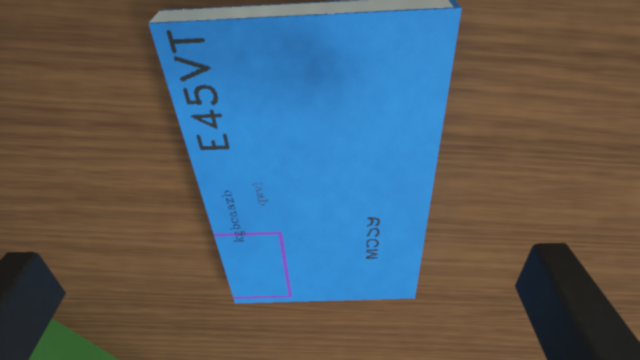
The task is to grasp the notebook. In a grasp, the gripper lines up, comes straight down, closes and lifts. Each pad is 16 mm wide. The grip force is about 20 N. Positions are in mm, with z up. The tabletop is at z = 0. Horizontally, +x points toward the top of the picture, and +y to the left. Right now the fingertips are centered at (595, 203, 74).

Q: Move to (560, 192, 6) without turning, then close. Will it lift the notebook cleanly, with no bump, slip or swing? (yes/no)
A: yes

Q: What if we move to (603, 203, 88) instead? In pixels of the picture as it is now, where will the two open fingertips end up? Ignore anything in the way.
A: (0, 308) and (564, 300)

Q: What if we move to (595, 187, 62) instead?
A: (140, 237) and (572, 229)

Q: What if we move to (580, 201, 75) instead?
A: (85, 315) and (517, 309)

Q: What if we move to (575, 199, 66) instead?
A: (112, 296) and (504, 290)
